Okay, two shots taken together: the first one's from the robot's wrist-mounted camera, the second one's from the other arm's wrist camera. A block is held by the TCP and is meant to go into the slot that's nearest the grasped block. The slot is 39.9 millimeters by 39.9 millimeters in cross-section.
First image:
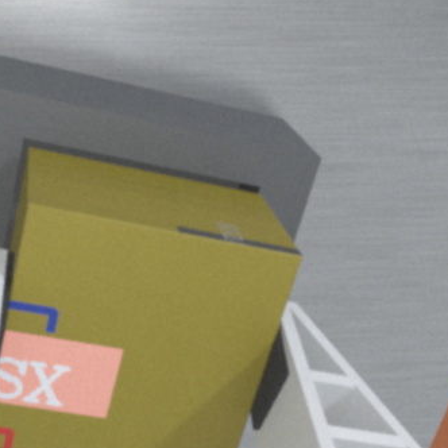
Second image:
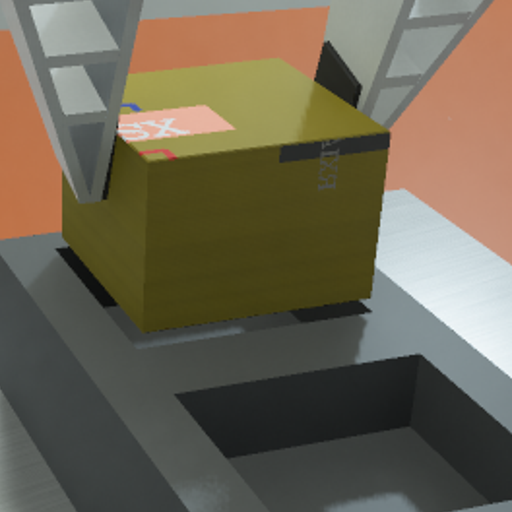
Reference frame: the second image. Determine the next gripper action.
It's lined up and straight, so guide it straight in.
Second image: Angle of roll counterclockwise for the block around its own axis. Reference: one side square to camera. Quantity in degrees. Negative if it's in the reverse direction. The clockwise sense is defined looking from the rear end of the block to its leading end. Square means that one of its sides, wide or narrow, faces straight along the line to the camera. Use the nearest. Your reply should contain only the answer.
+24.4
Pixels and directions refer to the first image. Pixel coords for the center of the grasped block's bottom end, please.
(121, 278)
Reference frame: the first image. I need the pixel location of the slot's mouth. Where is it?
(117, 273)
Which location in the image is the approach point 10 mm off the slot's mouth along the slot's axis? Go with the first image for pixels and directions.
(122, 297)
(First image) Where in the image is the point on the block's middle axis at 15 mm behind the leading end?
(128, 317)
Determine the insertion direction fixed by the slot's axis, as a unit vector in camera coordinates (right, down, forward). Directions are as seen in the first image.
[-0.10, -0.46, 0.88]
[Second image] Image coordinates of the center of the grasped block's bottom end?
(209, 267)
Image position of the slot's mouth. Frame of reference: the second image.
(206, 279)
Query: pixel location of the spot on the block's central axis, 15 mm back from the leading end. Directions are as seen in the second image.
(214, 180)
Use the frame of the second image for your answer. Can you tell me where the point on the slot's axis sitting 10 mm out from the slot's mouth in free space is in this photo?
(210, 222)
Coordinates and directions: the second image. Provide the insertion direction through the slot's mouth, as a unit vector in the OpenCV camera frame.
[0.01, 0.84, 0.54]
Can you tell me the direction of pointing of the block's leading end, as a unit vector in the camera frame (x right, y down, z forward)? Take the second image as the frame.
[0.01, 0.84, 0.54]
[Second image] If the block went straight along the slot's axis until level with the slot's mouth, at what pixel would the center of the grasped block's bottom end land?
(209, 278)
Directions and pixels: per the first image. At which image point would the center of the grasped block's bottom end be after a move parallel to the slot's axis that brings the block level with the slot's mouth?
(120, 274)
